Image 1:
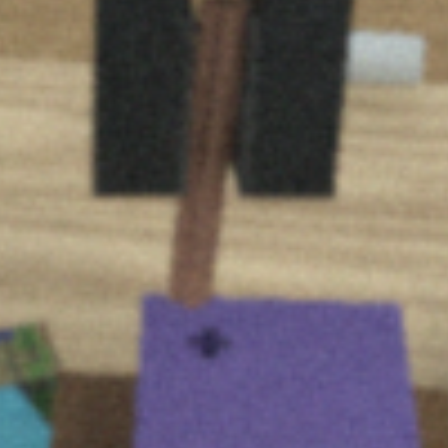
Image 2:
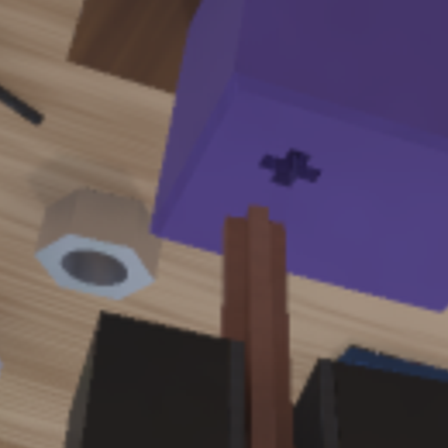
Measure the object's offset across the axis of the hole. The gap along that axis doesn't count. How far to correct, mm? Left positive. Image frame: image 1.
-4.1 mm
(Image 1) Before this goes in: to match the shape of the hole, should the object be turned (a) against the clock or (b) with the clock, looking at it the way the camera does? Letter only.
b
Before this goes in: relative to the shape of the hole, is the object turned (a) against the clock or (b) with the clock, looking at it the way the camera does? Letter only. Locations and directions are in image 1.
a
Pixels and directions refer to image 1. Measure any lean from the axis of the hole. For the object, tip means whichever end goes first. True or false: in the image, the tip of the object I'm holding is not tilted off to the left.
False
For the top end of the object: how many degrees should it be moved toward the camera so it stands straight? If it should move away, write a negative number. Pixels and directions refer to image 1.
+11°
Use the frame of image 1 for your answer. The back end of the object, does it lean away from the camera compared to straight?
Yes
